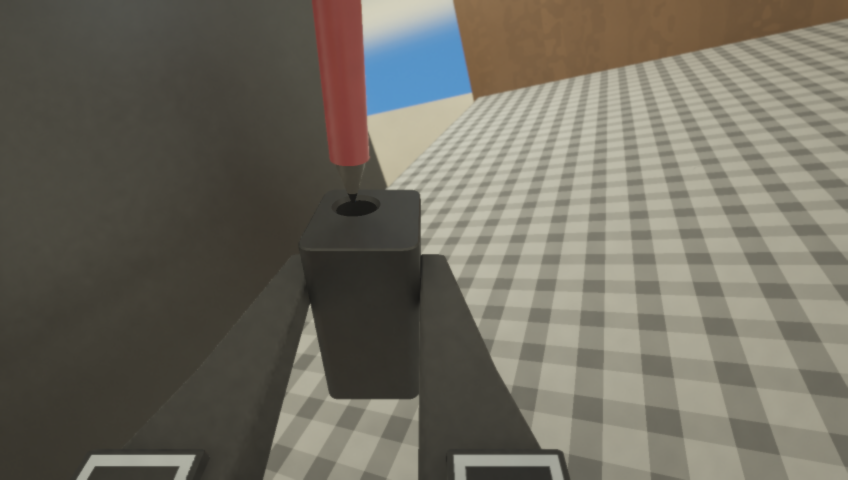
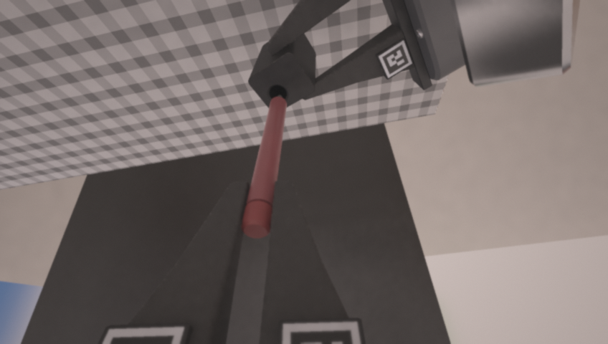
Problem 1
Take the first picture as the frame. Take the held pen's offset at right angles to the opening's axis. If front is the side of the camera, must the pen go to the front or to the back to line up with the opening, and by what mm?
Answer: To the back, 2 mm.
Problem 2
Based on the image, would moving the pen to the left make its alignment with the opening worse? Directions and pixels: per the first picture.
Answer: Yes
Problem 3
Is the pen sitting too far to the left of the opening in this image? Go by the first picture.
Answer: Yes
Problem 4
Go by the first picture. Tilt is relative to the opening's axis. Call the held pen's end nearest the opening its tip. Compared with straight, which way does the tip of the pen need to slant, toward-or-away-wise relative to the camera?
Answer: Toward the camera
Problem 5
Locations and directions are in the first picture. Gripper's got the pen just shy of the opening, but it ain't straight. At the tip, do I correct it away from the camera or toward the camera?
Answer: Toward
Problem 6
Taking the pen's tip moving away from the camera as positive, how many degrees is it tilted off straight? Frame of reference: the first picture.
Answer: 3.8°
